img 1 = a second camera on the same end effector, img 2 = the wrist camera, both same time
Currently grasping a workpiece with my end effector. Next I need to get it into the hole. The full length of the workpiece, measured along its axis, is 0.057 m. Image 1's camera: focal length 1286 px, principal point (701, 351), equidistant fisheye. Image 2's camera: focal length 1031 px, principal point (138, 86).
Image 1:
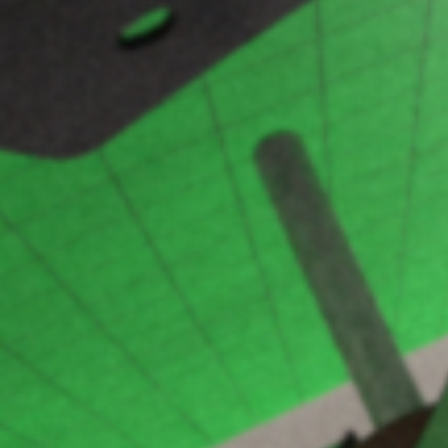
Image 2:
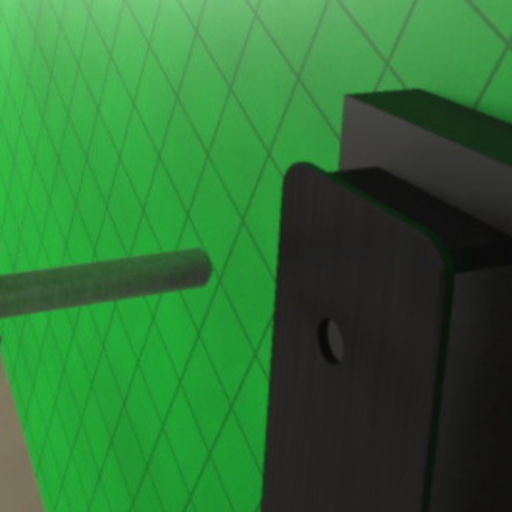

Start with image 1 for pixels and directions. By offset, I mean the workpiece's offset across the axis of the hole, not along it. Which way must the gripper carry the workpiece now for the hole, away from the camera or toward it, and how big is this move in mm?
Toward the camera, 21.0 mm.
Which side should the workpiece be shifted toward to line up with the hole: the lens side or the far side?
the lens side
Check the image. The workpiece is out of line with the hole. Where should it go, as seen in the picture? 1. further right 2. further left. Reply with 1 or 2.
2
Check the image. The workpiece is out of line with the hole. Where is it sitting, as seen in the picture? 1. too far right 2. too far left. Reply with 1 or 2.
1
